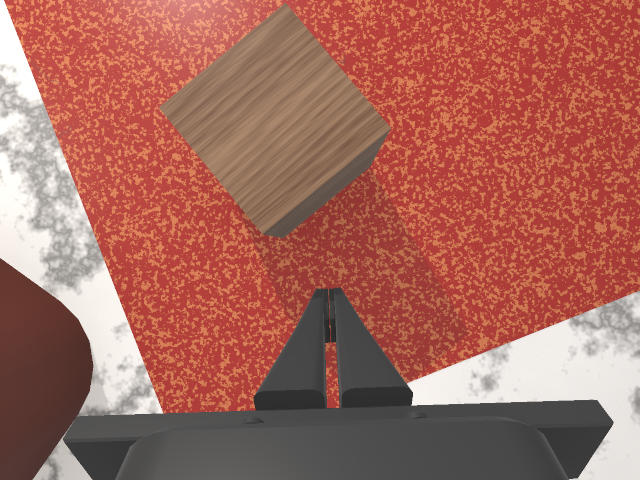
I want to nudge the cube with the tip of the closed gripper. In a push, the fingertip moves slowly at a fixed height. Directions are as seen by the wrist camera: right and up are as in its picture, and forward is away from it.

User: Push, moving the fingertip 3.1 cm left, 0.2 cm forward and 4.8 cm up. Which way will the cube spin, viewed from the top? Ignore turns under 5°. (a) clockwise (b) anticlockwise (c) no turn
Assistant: a

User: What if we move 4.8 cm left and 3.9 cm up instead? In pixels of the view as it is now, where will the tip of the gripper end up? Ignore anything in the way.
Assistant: [195, 191]

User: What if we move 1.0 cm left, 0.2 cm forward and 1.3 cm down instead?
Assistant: [300, 333]

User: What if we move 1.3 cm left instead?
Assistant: [291, 300]

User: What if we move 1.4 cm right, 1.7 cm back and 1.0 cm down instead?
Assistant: [375, 341]
